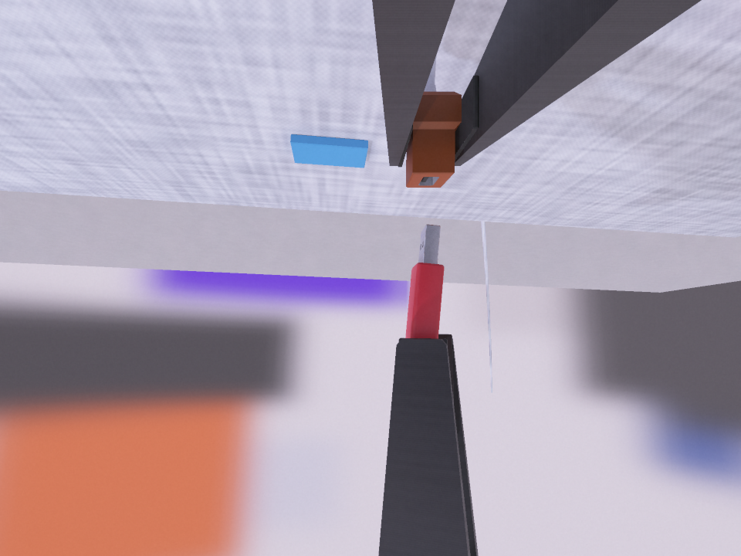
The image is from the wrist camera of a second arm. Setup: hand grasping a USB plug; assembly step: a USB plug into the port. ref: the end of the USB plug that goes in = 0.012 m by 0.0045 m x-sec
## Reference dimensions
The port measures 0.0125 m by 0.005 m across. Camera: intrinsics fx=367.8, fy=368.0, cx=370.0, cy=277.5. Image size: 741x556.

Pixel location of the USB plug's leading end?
(430, 228)
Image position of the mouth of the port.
(428, 181)
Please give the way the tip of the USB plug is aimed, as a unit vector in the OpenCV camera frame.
[0.10, -0.99, 0.07]
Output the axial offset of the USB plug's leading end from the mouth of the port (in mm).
15.5 mm
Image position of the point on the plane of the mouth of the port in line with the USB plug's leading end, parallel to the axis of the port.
(430, 179)
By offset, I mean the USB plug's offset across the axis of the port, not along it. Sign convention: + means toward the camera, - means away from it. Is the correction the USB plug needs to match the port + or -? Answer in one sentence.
The correction is -.
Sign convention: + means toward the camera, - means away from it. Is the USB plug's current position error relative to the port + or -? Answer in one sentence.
The error is +.
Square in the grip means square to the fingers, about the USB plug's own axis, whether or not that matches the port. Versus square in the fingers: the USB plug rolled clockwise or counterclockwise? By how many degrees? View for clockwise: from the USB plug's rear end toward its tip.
clockwise, 16°
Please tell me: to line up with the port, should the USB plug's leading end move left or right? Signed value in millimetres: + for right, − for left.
-0.8
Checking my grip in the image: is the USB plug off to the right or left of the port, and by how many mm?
Right, 0.8 mm
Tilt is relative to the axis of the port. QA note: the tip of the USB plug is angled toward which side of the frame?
Right
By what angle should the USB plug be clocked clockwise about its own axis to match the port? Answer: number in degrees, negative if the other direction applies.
1
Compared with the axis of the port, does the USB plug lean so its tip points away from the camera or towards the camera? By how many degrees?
away, 7°
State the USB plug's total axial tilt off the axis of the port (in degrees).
9°
